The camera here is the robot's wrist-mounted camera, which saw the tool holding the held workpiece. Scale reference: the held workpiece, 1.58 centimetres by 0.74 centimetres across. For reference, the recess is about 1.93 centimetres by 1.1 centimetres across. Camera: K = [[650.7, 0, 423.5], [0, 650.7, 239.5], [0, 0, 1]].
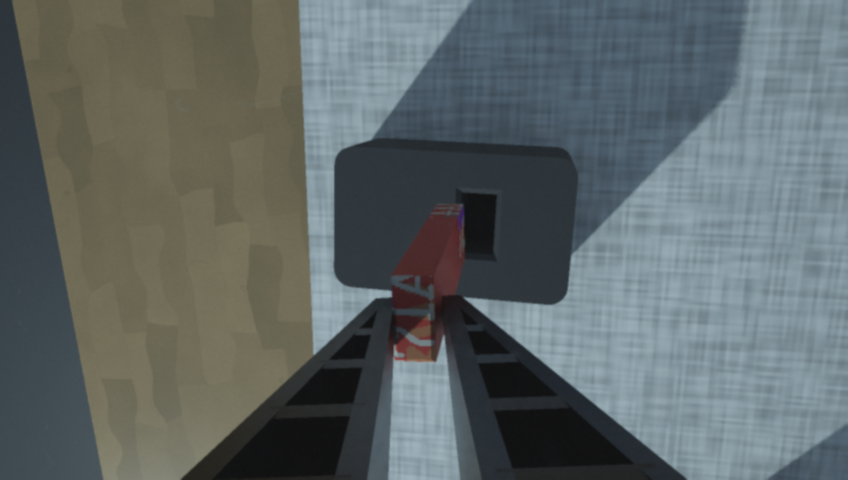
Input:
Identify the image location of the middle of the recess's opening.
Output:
(477, 224)

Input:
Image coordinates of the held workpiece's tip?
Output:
(451, 231)

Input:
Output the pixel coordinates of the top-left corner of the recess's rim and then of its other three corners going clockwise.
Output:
(461, 193), (496, 195), (492, 256), (458, 253)

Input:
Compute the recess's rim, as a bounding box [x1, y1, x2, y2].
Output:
[458, 193, 496, 256]

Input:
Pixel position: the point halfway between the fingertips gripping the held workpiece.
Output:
(418, 307)

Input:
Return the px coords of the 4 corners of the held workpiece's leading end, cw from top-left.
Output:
(440, 206), (461, 206), (462, 255), (441, 255)

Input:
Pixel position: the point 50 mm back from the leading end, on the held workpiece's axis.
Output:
(429, 282)

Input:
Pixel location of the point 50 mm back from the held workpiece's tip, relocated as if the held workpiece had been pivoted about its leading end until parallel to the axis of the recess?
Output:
(418, 282)

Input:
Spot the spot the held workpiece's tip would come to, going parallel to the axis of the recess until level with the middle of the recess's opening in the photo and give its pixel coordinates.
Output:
(460, 216)

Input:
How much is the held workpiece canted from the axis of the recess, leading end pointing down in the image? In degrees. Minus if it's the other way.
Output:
0

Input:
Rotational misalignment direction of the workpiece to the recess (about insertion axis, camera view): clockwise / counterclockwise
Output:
counterclockwise

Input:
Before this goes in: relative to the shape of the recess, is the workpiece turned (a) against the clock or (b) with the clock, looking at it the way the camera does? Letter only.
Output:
a

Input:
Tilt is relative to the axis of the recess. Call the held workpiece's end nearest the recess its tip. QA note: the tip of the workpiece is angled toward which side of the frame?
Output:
Left

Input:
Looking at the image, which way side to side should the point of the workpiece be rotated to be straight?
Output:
Right

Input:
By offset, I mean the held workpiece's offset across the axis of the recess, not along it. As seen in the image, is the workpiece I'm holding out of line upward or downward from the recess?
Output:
upward

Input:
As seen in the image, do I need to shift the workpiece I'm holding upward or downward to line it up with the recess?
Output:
downward

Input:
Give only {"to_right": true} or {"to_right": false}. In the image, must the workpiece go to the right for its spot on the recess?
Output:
{"to_right": true}
